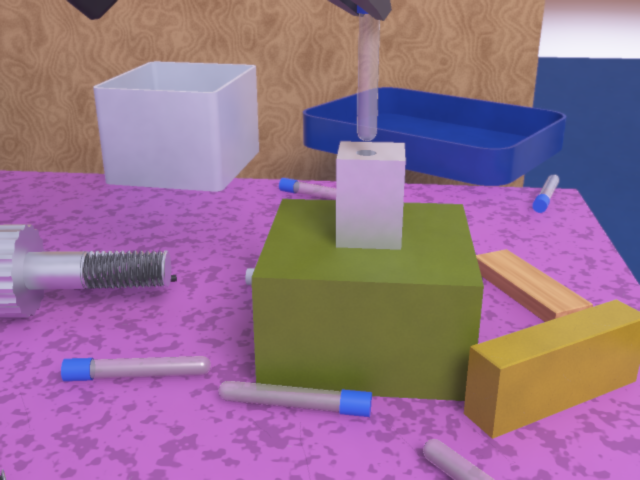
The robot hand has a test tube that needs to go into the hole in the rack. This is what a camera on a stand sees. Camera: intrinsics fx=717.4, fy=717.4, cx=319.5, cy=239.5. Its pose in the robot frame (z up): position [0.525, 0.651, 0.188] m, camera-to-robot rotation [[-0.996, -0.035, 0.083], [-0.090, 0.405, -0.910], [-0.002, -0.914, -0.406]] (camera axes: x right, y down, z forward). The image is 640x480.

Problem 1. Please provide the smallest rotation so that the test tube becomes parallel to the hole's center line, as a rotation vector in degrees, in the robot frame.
[0, 0, 0]
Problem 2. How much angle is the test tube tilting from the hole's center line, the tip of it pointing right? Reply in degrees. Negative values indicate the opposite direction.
0
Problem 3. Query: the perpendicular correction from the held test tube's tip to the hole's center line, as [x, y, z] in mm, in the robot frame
[0.1, 0.1, 0.0]
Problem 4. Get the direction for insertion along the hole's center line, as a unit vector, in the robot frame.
[0.00, 0.00, -1.00]
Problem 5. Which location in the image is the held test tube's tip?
(366, 140)
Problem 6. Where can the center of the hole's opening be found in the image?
(366, 152)
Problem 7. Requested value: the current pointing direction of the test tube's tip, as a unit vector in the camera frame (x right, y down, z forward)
[0.00, 0.92, 0.40]
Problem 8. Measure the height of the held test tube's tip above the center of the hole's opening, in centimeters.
0.55 cm
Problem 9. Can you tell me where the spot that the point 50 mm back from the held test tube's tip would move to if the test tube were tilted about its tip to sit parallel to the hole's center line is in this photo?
(369, 19)
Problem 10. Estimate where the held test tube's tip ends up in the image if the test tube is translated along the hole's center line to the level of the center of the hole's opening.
(366, 152)
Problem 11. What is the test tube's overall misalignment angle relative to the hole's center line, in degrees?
0 degrees
